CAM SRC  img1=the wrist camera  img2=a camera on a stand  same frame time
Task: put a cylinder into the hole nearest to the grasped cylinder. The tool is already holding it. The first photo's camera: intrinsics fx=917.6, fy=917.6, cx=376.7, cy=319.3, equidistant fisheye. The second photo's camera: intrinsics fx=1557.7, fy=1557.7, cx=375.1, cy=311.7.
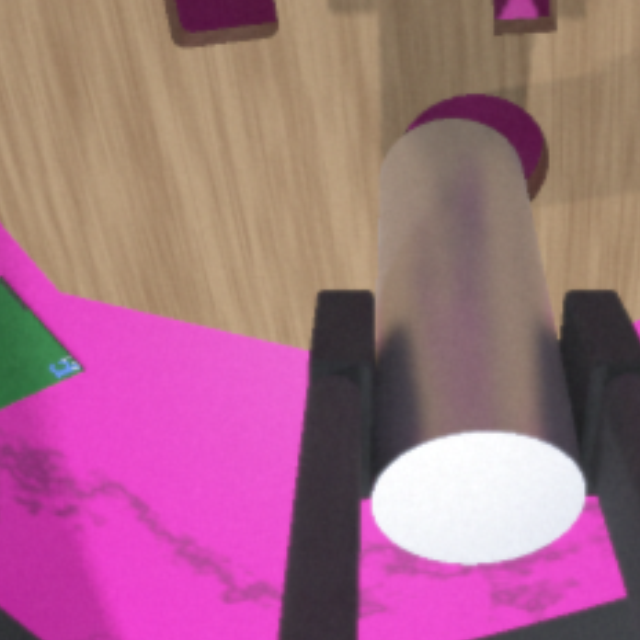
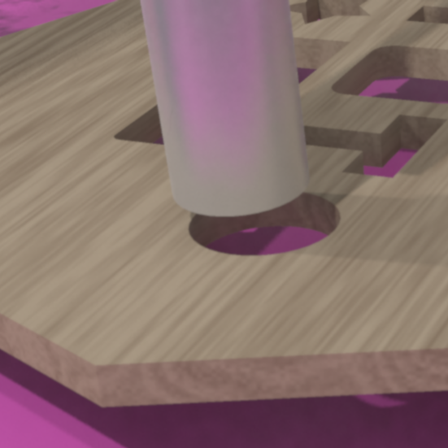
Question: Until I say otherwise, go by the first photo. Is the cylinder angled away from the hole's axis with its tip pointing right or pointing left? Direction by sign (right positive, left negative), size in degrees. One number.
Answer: 1
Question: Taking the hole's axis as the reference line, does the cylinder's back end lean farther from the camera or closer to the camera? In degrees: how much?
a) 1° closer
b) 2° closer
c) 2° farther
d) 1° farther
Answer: c
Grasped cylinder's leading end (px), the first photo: (451, 181)
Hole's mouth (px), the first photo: (472, 163)
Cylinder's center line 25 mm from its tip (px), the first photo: (460, 276)
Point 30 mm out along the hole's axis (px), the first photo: (490, 266)
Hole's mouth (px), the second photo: (264, 221)
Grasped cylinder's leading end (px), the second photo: (241, 185)
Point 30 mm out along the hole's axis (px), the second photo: (248, 54)
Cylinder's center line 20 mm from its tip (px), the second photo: (225, 75)
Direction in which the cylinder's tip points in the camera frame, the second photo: [0.08, 0.86, 0.50]
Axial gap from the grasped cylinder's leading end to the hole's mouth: 6.2 mm
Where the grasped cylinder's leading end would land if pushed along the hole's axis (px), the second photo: (244, 217)
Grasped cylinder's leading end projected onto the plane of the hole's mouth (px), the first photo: (448, 163)
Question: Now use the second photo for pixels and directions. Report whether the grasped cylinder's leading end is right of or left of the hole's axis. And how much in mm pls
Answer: 3.4 mm left
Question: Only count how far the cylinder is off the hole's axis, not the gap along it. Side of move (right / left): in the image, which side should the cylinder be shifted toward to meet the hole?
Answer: Right
